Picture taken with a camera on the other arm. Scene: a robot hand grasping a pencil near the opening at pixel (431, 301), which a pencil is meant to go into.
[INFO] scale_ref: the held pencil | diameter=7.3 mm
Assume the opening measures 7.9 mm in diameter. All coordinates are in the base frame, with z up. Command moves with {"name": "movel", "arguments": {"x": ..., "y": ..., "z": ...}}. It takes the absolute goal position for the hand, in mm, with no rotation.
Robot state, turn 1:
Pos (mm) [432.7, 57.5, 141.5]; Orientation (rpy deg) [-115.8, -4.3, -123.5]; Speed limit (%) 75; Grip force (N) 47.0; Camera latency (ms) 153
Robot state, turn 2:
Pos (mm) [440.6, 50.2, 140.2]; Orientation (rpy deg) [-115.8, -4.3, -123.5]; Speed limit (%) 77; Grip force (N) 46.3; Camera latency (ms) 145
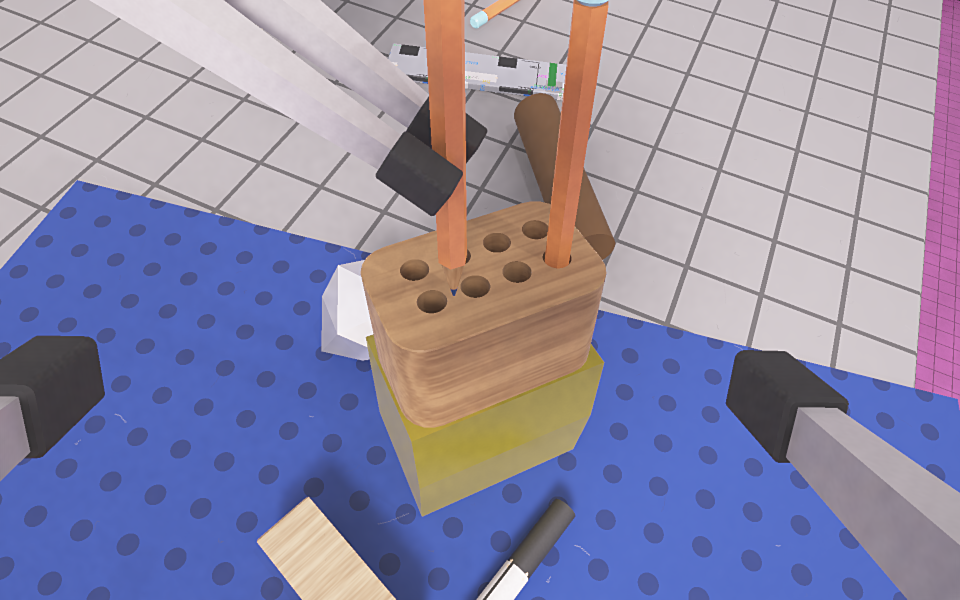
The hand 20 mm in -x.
{"name": "movel", "arguments": {"x": 420.6, "y": 50.2, "z": 140.2}}
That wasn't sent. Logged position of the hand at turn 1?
[432.7, 57.5, 141.5]
